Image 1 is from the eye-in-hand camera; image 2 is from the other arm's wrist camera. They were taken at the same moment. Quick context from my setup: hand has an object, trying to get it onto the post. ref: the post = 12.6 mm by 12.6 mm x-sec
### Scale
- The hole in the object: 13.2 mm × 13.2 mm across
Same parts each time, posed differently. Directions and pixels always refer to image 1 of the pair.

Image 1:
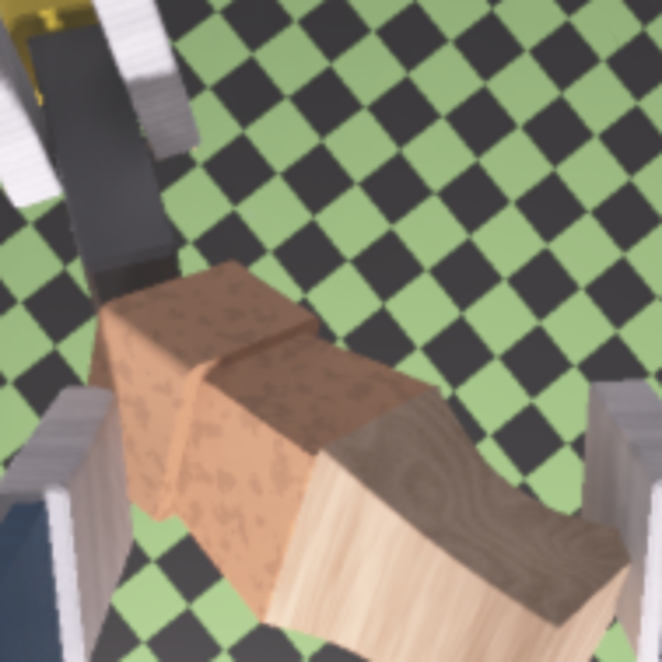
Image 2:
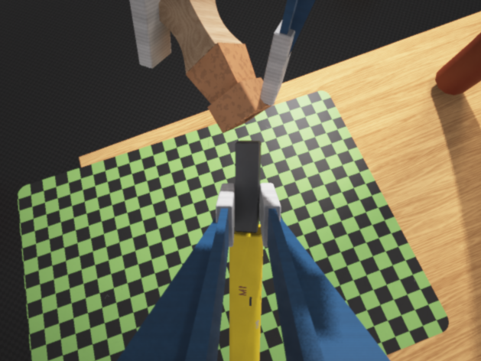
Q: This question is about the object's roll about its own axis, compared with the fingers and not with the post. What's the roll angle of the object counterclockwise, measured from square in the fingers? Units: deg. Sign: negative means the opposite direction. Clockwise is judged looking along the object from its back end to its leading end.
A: -23

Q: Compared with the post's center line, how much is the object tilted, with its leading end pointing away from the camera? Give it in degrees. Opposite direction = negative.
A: 0

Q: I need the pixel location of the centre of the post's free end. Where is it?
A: (137, 290)

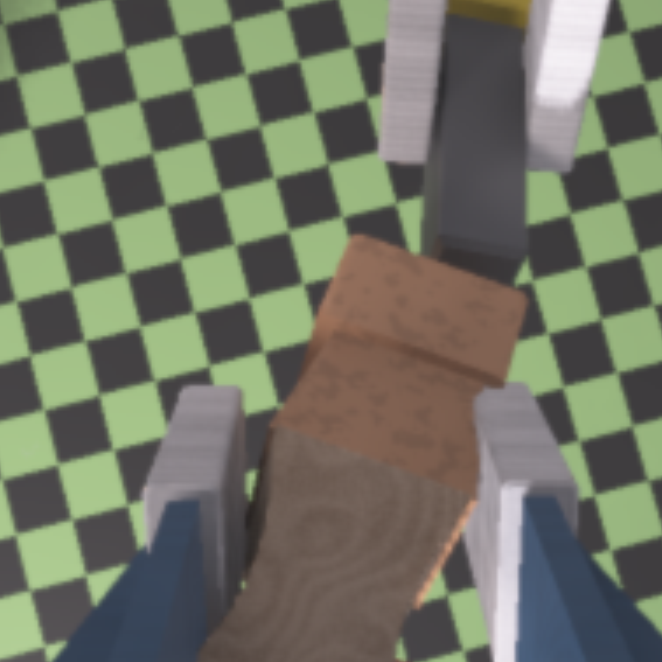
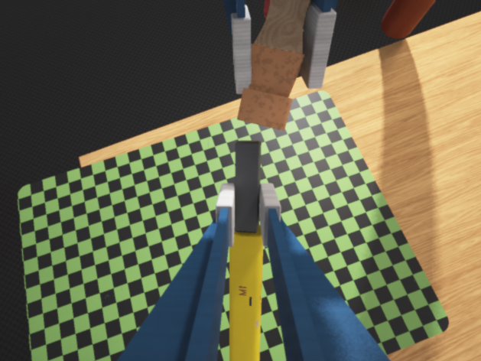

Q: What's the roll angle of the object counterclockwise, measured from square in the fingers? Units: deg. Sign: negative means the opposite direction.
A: -12

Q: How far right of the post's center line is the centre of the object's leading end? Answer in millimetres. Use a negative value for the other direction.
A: -6.9

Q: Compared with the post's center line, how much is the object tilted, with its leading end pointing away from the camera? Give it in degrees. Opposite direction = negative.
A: 4

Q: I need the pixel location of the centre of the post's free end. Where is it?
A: (471, 279)

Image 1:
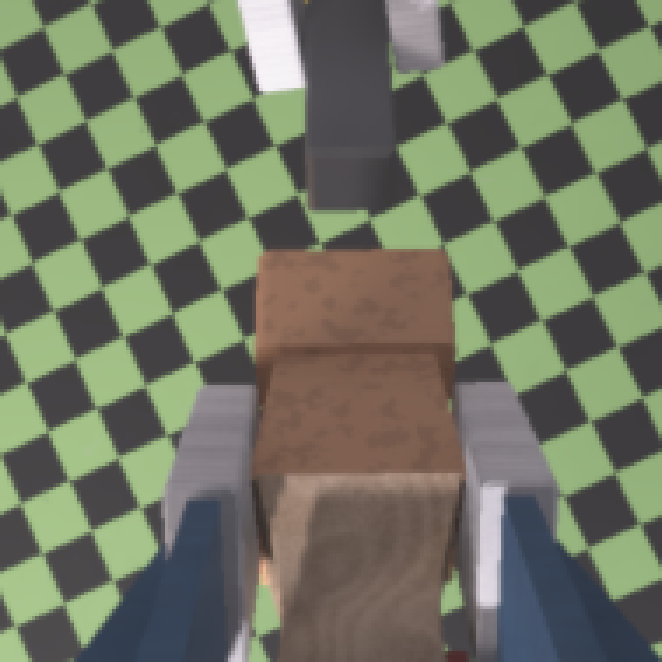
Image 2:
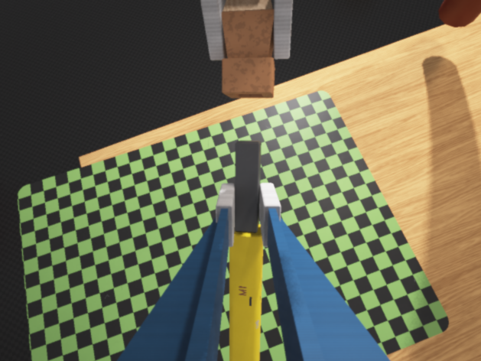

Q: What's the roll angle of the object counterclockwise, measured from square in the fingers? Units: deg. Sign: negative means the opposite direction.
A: 0

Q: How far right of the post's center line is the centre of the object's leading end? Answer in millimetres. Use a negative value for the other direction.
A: 0.0

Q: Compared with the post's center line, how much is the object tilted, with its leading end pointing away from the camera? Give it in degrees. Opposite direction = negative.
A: 0

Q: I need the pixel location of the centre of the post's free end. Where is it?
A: (350, 185)
